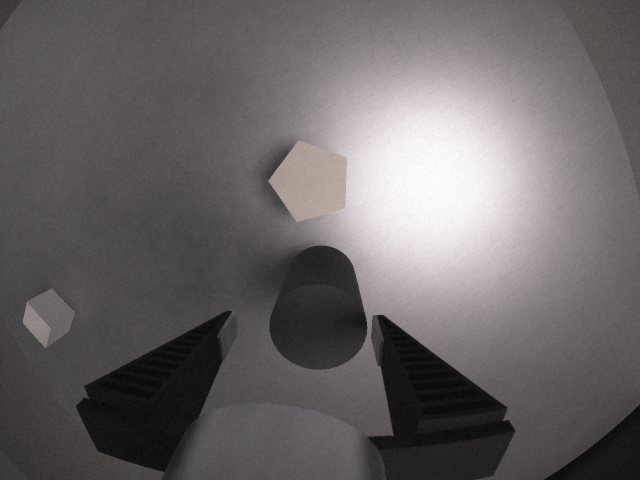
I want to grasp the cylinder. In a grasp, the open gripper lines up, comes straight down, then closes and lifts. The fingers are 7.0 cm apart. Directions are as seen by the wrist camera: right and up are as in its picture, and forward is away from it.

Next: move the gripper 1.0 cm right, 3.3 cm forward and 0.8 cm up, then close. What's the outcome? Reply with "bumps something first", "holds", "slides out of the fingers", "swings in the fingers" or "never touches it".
holds
